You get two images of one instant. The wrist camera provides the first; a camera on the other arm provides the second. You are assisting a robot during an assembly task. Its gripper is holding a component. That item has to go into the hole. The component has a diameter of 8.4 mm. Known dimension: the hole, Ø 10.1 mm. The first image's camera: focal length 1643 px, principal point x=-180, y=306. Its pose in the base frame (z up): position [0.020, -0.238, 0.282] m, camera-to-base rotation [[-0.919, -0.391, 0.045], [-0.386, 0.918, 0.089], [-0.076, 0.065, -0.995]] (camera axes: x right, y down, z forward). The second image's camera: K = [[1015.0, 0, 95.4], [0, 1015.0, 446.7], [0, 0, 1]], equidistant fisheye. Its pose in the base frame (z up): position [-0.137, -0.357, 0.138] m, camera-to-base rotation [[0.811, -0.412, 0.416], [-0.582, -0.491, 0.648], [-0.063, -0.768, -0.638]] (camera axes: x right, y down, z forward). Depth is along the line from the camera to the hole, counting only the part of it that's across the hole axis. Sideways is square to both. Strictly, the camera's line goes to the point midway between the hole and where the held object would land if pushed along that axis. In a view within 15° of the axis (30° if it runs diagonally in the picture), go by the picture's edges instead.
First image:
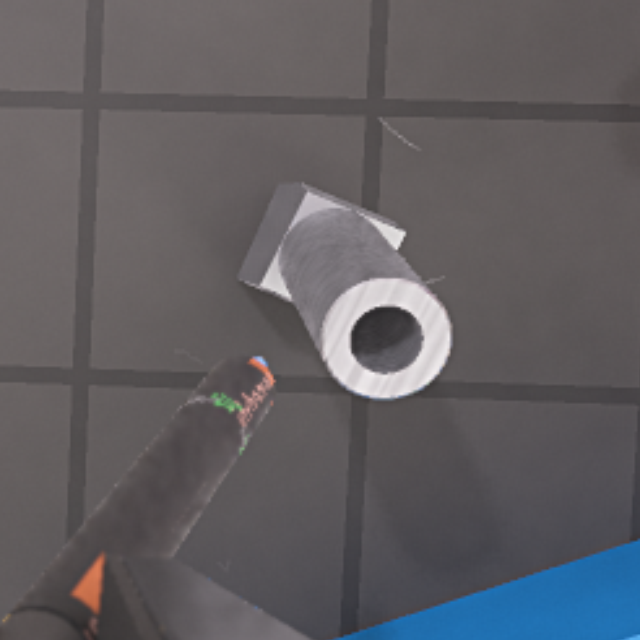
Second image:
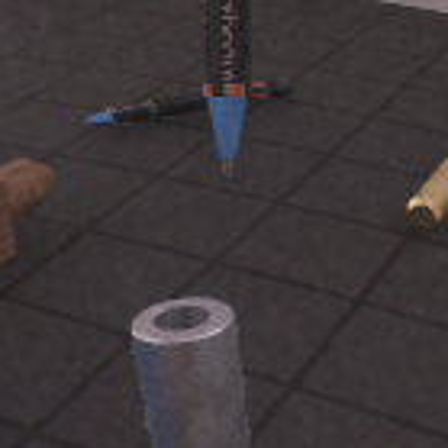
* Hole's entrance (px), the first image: x=386, y=339
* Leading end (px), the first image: x=262, y=359
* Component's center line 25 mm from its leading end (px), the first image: x=223, y=411
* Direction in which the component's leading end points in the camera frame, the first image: [0.42, -0.22, 0.88]
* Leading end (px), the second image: x=227, y=177
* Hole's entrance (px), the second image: x=181, y=318
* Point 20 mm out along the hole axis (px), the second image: x=163, y=206
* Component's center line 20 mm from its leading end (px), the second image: x=227, y=65
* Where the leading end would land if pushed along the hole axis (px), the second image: x=240, y=276
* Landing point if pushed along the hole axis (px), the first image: x=248, y=323
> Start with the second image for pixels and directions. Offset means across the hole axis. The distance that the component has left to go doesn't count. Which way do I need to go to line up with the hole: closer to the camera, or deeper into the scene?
Closer to the camera.
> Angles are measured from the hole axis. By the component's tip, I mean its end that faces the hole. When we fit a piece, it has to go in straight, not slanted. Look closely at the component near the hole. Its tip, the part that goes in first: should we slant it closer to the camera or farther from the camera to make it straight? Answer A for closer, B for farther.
B
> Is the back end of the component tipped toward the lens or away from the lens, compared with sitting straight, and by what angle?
Away from the lens, 14°
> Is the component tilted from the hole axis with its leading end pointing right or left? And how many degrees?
9° left
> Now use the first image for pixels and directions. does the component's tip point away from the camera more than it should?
yes
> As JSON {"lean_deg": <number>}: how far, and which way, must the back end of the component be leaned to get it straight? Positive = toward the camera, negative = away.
{"lean_deg": -9}
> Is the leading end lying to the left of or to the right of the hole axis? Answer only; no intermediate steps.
Left
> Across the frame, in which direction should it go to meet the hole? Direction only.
right
